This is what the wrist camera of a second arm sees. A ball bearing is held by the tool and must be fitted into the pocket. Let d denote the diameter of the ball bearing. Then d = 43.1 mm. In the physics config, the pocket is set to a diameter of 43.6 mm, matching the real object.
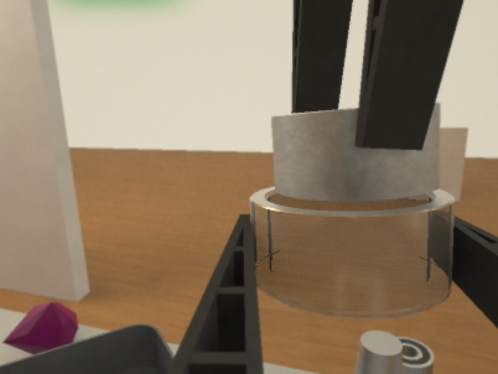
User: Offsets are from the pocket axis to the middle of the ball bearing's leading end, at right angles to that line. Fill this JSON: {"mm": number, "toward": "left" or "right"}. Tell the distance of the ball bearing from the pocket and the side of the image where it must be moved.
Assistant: {"mm": 2, "toward": "left"}
